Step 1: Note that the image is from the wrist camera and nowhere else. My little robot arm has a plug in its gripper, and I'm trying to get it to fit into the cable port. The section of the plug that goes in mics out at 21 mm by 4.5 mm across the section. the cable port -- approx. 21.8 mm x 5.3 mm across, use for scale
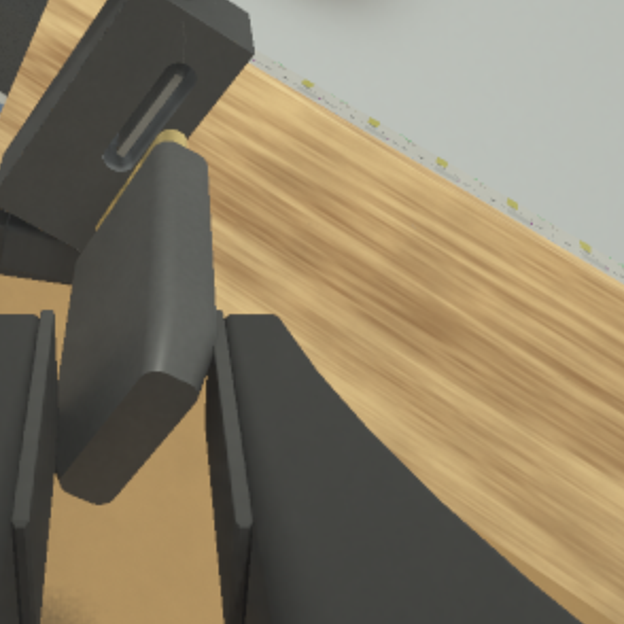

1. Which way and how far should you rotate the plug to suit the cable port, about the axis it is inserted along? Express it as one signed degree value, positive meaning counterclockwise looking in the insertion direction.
-3.0°
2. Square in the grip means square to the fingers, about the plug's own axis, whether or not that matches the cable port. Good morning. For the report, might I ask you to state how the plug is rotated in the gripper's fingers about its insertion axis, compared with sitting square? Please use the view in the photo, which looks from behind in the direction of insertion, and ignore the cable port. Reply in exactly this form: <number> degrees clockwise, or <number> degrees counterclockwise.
30.0 degrees clockwise
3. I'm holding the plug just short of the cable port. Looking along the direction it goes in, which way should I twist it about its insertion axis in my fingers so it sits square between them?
Counterclockwise
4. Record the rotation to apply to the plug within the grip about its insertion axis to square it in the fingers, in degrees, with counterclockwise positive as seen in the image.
+30.0°
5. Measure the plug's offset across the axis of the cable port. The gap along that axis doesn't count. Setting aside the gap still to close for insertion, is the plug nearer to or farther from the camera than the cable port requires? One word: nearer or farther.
farther
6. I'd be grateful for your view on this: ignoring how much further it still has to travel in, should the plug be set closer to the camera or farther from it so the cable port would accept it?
closer
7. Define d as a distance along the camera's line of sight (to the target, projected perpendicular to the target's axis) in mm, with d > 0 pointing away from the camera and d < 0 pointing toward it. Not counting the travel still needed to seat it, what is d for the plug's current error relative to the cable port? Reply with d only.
3
